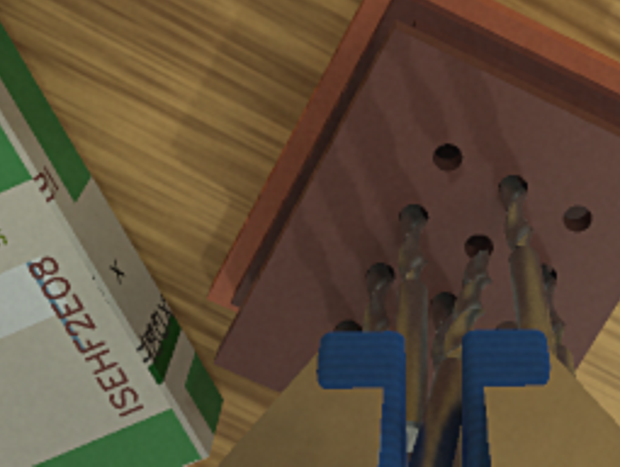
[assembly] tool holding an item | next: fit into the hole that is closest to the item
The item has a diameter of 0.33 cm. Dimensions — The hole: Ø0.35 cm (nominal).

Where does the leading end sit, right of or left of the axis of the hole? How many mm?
0.2 mm right

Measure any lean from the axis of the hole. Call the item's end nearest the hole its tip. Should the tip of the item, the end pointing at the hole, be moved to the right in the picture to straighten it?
No

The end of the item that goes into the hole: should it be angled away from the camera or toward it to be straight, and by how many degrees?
Toward the camera, 12.3°

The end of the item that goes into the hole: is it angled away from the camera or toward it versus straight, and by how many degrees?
Away from the camera, 12.3°

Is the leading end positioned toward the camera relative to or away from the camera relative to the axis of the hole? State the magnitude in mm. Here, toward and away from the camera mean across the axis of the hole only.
2.2 mm toward

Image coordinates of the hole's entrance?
[478, 247]

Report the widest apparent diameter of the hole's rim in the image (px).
29

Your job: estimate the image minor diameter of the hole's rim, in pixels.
26

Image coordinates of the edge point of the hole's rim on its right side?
[493, 246]

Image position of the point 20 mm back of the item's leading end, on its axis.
[462, 340]

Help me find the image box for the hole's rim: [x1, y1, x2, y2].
[464, 234, 493, 260]

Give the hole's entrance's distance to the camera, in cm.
13.9 cm

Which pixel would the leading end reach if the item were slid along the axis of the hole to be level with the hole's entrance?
[479, 231]

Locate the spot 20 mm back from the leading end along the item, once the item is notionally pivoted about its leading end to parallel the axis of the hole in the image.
[491, 381]
